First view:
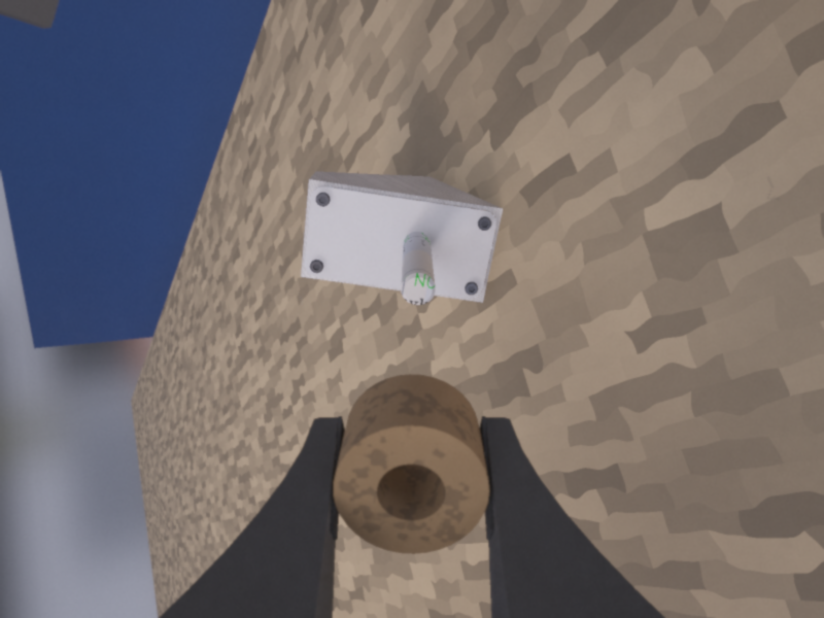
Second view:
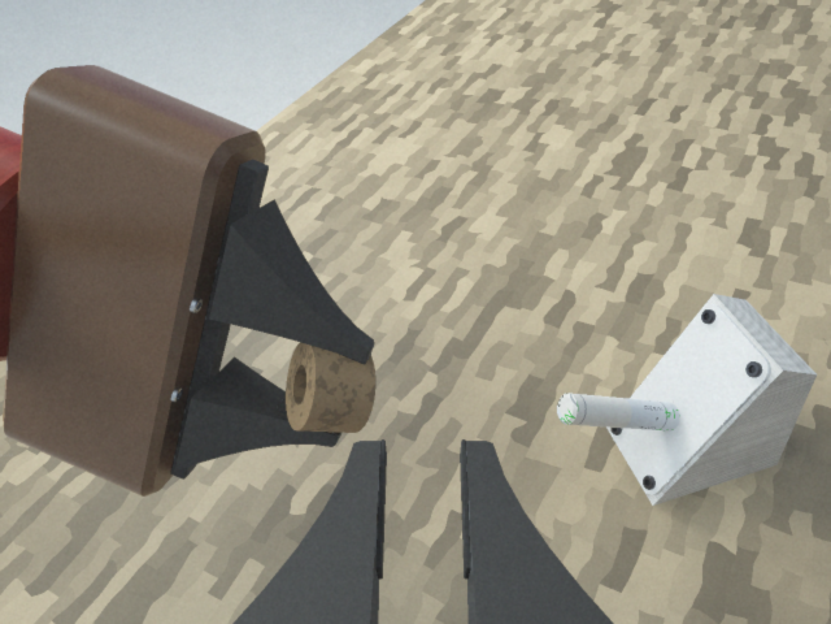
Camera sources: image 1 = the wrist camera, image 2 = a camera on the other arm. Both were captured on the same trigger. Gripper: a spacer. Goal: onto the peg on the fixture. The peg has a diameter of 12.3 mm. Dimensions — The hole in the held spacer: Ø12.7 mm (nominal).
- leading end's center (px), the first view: [412, 432]
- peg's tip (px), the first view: [418, 290]
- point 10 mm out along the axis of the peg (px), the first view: [418, 300]
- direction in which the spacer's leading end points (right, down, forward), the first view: [0.01, -0.36, 0.93]
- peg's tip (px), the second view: [564, 408]
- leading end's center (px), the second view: [357, 389]
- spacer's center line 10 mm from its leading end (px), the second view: [329, 386]
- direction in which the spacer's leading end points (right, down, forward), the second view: [0.87, 0.12, 0.47]
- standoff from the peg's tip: 87.7 mm
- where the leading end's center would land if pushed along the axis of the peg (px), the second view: [567, 405]
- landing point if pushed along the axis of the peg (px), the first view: [412, 288]

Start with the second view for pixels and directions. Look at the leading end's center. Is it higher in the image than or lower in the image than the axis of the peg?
higher

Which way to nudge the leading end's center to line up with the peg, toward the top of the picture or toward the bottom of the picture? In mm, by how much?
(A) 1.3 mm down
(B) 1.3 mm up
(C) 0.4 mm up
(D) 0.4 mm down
A

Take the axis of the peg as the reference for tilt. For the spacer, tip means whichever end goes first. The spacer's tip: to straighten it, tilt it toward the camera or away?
Toward, by 2°.

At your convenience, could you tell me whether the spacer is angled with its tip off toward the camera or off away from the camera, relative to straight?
Away

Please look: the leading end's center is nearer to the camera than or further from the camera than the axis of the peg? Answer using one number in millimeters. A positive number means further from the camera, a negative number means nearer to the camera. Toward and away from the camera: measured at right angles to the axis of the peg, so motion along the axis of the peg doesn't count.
-1.8

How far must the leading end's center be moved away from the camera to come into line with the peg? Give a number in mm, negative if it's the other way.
+1.8

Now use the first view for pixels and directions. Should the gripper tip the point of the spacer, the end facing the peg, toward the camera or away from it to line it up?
Toward the camera

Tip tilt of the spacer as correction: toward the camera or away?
As correction, the tip should be tilted 2° toward the camera.

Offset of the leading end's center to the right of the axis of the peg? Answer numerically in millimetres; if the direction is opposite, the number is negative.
-2.1

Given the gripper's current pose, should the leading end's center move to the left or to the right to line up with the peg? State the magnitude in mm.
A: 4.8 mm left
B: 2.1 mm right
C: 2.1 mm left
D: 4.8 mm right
B
